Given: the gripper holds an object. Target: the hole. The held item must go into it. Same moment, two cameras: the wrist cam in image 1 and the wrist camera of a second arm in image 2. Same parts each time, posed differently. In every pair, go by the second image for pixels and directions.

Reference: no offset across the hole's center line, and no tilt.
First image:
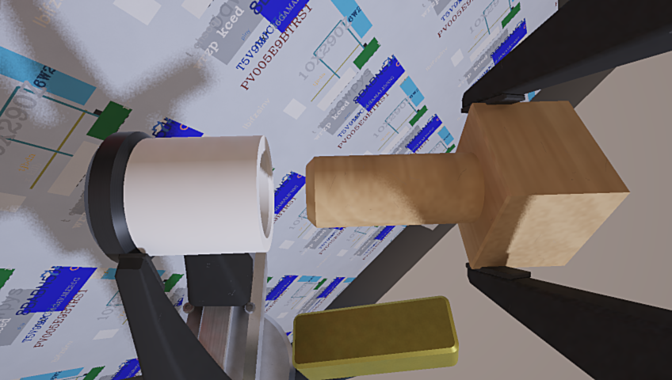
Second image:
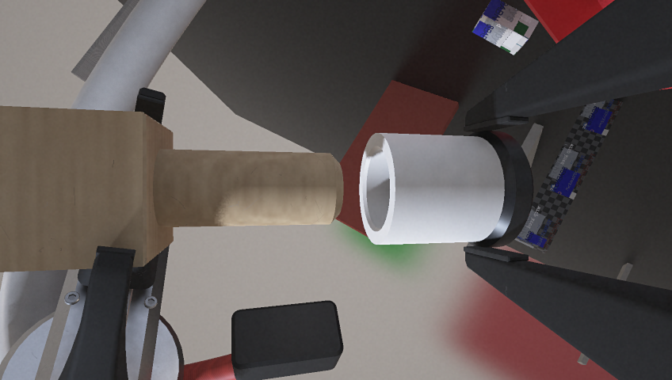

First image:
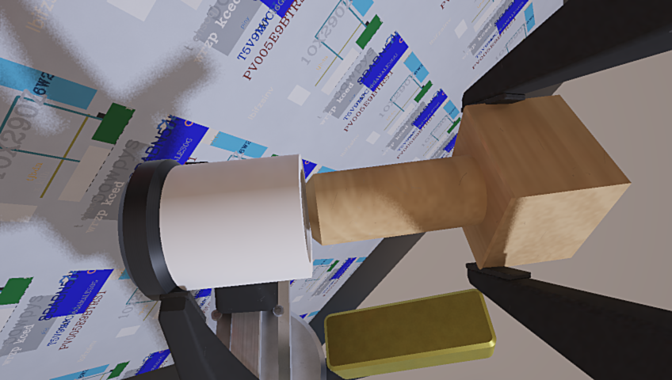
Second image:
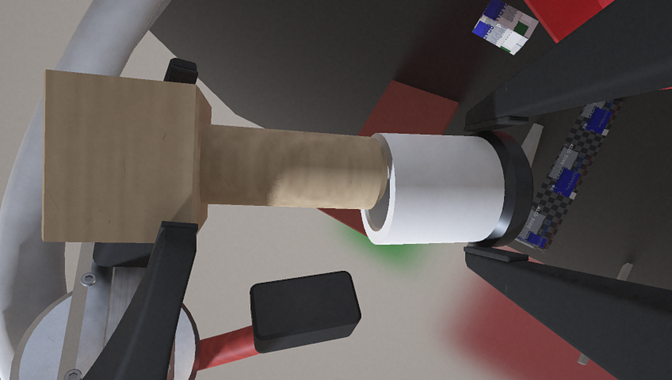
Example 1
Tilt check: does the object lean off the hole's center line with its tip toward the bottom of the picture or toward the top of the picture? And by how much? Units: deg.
2 degrees down
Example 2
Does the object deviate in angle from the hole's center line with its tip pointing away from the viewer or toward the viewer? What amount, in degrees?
0 degrees
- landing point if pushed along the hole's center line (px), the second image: (379, 173)

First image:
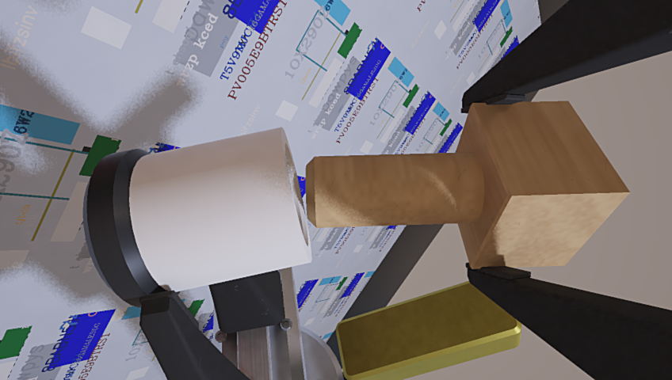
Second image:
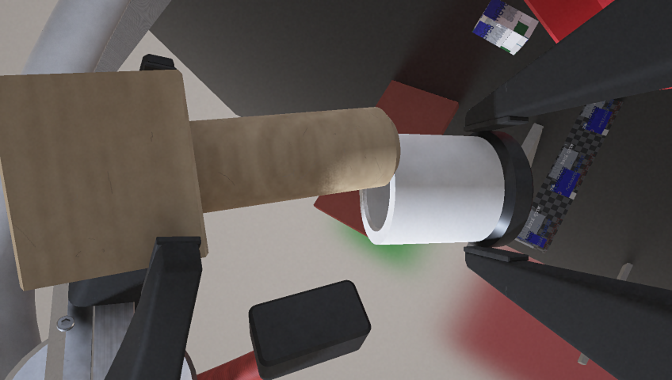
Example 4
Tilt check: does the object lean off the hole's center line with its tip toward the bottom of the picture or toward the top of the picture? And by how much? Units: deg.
8 degrees up
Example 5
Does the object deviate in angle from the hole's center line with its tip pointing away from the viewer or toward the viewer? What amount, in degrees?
7 degrees away
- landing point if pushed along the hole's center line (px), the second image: (391, 146)
